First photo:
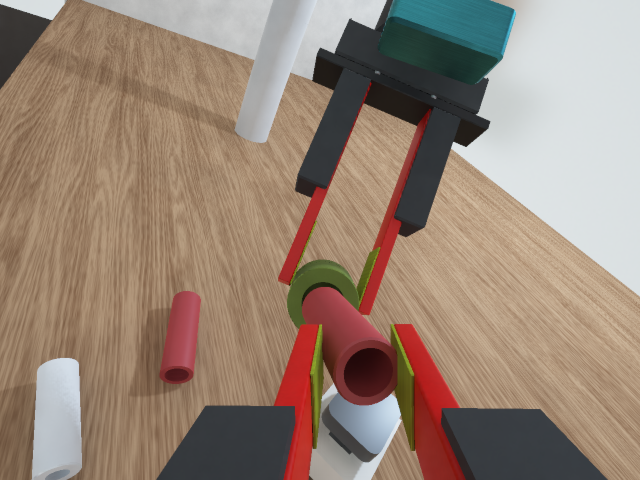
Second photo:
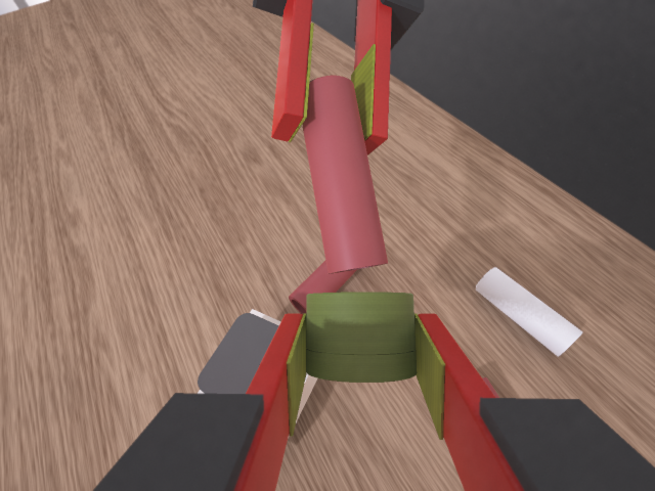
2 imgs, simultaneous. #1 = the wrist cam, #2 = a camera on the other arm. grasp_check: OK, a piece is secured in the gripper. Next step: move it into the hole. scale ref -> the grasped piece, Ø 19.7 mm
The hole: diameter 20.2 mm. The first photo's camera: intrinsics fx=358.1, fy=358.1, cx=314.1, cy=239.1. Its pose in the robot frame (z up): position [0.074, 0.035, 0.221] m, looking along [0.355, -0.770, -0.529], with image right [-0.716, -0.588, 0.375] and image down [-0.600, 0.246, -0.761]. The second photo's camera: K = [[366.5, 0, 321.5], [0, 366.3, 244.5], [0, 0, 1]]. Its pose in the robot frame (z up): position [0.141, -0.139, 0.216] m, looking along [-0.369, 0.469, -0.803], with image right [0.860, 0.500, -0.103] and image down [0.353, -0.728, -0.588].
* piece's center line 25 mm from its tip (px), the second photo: [344, 194]
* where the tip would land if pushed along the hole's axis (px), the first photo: [323, 303]
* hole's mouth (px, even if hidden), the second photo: [359, 294]
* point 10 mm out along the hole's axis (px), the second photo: [358, 263]
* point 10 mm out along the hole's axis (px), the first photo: [323, 309]
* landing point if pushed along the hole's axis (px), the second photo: [358, 294]
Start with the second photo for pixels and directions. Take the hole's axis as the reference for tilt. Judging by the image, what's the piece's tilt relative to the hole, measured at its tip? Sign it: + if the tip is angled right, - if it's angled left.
9°
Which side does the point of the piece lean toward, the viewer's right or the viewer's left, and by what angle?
The viewer's right, 9°
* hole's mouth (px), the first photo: [323, 303]
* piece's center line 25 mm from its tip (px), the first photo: [337, 327]
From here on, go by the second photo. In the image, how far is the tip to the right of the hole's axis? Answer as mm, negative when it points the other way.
-0.2
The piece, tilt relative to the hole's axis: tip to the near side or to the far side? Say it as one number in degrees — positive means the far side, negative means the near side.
5
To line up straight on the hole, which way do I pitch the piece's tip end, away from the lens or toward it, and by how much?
Toward the lens, 5°
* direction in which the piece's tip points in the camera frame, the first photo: [-0.17, -0.10, 0.98]
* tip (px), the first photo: [323, 308]
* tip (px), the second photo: [358, 268]
